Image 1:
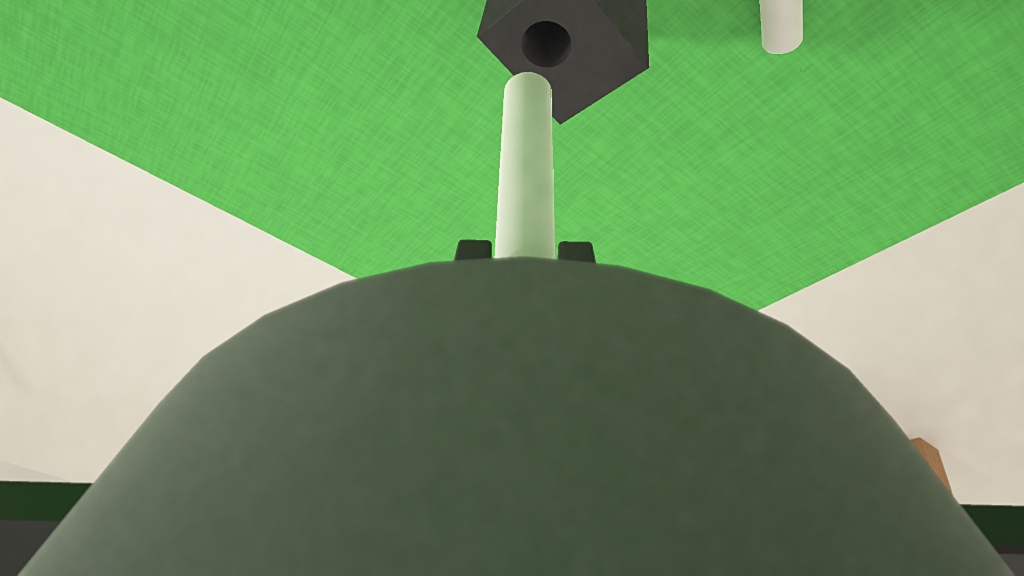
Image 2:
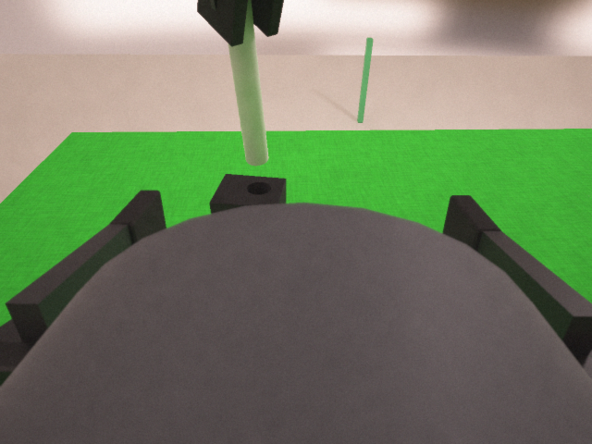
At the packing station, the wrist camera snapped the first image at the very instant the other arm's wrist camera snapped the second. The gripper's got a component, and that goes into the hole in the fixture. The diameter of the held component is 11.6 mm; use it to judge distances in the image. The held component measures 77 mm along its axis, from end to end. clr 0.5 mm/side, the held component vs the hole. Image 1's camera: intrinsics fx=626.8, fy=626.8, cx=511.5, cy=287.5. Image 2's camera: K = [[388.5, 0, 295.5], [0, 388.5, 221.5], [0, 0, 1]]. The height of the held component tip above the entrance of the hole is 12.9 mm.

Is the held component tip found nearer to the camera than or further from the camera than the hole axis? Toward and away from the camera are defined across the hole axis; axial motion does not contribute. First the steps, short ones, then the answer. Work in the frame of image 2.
Image 2: tip at [257, 160], hole at [258, 188]
Image 1: tip at [527, 90], hole at [546, 44]
Let g be the gap along the axis, d the offset away from image 2's camera, and s the offset to the right in image 2
s ≈ -0.1 mm
In image 2 it looks 14.1 mm out along the axis: 0.86 g + 0.52 d = 14.1
In image 1 it looks -2.8 mm across the axis (right is positive): -0.5 d - 0.87 s = -2.8
Solving: g = 12.9 mm, d = 5.8 mm
Final answer: further

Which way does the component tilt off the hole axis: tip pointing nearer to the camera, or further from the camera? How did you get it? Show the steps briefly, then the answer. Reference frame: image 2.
If it were straight, the component would be seen about 63° from end-on
It's seen about 61° from end-on
Its rear end leans 63 - 61 = 2° nearer to the camera, so its tip points further from the camera
Final answer: further

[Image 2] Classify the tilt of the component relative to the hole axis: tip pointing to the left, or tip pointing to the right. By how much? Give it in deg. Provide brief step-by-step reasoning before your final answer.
Tip at [257, 160]
50 mm back along its center line: [243, 58]
If it were straight, that would be at [252, 56]
The difference has a component of 8.8 px to the left
At about 2.33 px/mm, that's 8.8 / 2.33 = 3.8 mm
Its rear end leans asin(3.8 / 50) = 4° that way, so its tip points to the right
Final answer: 4 deg right
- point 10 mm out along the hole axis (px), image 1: [543, 67]
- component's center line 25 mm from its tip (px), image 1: [526, 158]
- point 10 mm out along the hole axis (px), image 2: [258, 171]
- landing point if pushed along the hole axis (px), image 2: [258, 182]
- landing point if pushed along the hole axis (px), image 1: [532, 61]
